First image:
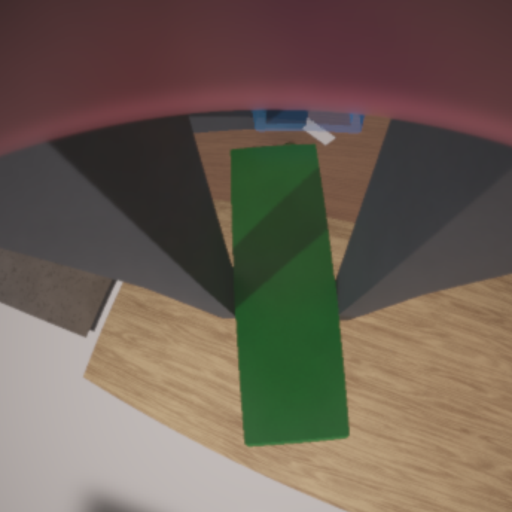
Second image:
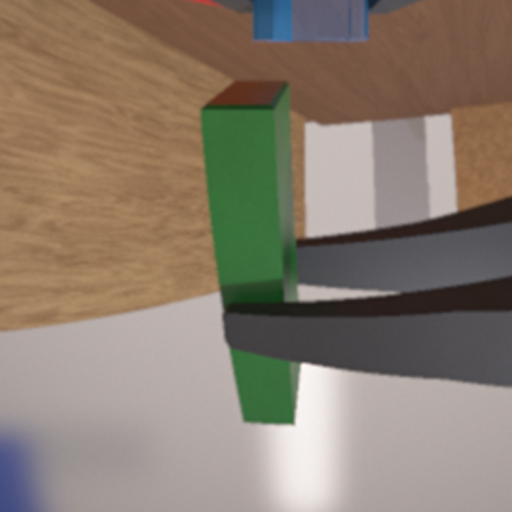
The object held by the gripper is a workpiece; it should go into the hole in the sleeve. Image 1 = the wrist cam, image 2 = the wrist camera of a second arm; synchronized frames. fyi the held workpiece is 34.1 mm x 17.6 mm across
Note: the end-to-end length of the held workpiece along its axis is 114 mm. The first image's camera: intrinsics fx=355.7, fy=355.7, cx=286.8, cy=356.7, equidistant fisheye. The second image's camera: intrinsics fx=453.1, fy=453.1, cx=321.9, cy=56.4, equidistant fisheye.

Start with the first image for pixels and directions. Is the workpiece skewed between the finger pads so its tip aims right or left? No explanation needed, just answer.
Left
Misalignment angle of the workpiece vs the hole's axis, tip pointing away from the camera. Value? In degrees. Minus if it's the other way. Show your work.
Tip at [273, 156]
50 mm back along its center line: [282, 263]
If it were straight, that would be at [268, 263]
The difference has a component of 0.2 px towards the camera
At about 0.99 px/mm, that's 0.2 / 0.99 = 0.2 mm
Its tail end leans asin(0.2 / 50) = 0° that way
Answer: 0
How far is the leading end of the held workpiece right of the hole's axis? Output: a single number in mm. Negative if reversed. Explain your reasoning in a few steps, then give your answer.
Tip at [273, 156], hole at [309, 108]
Gap along the axis ≈ 13.2 mm
Pushed straight in, it lands at [274, 134]
Its miss has a component of 33.9 px left
Scale that way ≈ 2.4 px/mm
Offset = 33.9 / 2.4 = 14.1 mm
Answer: -14.1
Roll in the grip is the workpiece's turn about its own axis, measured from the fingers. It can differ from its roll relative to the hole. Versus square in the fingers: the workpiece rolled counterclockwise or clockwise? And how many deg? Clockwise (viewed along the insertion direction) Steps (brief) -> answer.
Across its tip, its midline runs from [235, 159] to [311, 154]
Square in the fingers, that would run from [235, 159] to [311, 154]
So it's rolled about 0°
Answer: 0°
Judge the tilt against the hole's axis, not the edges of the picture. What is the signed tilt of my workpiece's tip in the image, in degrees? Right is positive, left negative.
-6°
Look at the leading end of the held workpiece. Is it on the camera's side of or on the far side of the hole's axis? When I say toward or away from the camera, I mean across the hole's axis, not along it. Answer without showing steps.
Far side
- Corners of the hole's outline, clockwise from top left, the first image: [261, 91], [356, 93], [351, 125], [265, 124]
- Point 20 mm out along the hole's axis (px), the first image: [309, 143]
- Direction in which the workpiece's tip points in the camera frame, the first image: [-0.08, -0.99, 0.11]
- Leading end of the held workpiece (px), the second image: [249, 90]
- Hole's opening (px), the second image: [316, 40]
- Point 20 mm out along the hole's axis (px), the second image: [317, 108]
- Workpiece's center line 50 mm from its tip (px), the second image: [260, 254]
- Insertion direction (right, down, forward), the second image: [-0.01, -1.00, -0.02]
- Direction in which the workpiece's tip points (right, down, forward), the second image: [-0.02, -0.99, -0.12]
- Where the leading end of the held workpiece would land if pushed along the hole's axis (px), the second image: [249, 40]
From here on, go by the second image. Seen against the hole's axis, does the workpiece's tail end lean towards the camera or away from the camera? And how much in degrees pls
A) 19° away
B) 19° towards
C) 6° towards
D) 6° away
D
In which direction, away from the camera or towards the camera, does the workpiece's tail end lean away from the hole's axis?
Away
